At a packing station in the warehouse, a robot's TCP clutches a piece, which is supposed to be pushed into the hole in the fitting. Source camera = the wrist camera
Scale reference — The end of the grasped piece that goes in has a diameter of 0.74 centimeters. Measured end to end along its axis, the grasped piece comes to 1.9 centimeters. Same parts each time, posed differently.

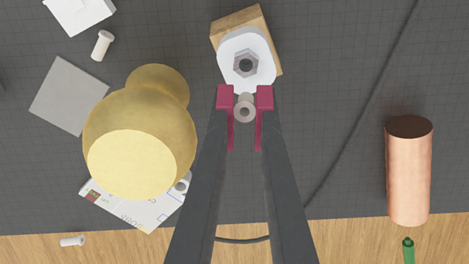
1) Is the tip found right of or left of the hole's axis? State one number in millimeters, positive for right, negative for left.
0.3
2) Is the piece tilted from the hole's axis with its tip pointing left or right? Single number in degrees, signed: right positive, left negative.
2
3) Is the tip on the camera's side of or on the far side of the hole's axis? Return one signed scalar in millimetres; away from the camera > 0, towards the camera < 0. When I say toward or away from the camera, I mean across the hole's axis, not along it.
7.9
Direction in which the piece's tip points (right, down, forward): [0.06, -0.38, 0.92]

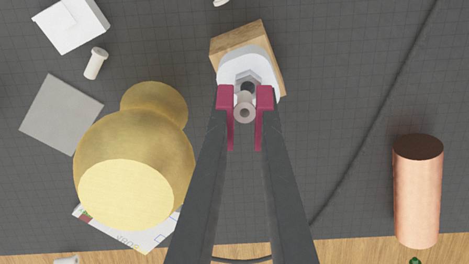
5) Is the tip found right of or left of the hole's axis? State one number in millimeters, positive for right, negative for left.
-1.5
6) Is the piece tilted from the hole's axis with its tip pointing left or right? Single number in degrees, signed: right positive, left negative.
0
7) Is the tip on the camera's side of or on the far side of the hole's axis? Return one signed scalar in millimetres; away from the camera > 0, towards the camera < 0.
0.8
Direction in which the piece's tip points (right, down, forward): [0.02, -0.43, 0.90]

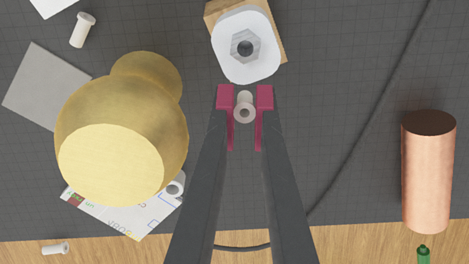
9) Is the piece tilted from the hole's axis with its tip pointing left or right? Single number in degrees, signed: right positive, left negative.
0
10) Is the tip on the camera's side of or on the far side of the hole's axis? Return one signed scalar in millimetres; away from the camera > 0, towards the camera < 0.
23.1
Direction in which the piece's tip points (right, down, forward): [0.03, -0.44, 0.90]

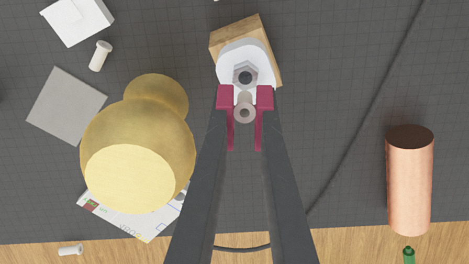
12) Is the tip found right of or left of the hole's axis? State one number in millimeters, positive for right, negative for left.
-0.1
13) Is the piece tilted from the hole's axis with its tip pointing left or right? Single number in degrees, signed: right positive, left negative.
0
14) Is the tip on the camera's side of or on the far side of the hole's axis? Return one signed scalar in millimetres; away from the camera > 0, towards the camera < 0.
1.9
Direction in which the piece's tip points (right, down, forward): [0.03, -0.44, 0.90]

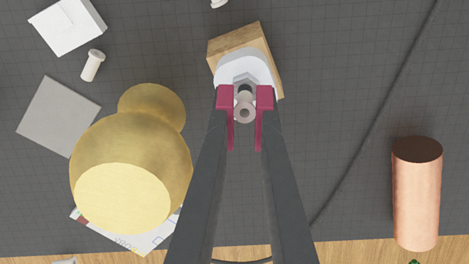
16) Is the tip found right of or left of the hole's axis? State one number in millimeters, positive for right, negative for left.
0.0
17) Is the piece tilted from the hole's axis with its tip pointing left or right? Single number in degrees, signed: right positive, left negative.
0
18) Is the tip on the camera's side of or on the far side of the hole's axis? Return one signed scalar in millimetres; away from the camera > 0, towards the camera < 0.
0.0
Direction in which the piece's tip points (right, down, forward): [0.03, -0.44, 0.90]

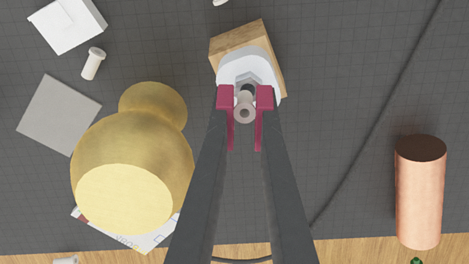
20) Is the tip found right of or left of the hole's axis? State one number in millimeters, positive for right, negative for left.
-1.4
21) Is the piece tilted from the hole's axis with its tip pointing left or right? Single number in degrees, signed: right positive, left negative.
0
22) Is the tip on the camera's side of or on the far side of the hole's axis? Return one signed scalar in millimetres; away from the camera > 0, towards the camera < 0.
0.8
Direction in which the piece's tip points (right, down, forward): [0.03, -0.45, 0.89]
